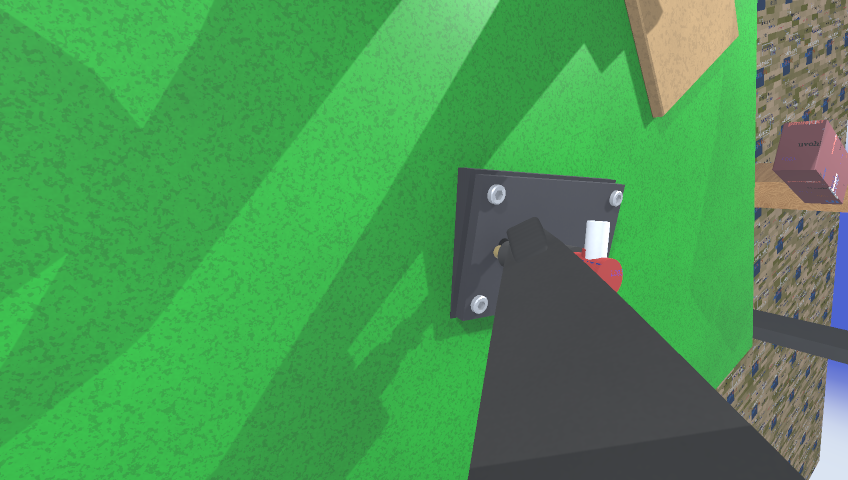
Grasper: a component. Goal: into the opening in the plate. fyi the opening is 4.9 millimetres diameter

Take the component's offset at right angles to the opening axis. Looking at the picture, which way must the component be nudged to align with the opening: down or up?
Up

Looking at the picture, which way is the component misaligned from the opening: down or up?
Down

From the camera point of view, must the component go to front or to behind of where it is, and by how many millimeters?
To behind, 1.6 mm

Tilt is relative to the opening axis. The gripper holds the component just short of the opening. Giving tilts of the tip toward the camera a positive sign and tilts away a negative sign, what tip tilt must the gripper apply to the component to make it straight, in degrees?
+8°

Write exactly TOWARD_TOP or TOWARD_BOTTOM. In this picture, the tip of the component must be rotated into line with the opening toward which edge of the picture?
TOWARD_TOP

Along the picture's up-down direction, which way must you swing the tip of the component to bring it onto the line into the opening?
Upward
